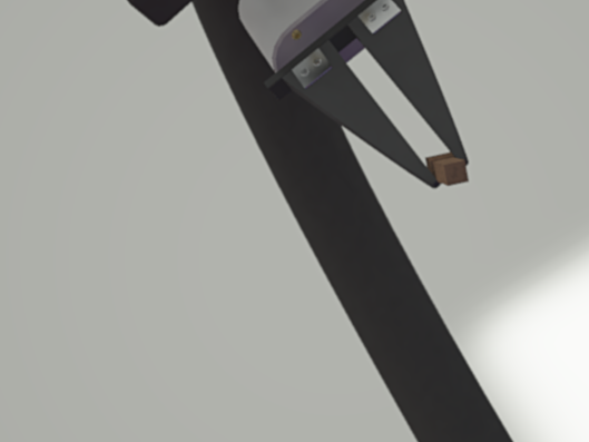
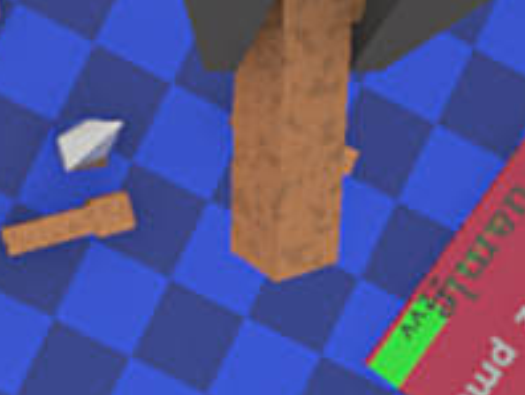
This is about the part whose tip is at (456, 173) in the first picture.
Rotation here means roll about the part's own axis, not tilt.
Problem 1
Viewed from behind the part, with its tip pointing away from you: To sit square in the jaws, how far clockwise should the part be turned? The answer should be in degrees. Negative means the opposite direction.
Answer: +26
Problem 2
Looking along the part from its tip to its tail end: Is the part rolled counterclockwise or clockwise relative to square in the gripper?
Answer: Clockwise
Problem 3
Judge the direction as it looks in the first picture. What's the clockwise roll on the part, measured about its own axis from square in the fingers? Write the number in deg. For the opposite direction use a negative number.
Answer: +26
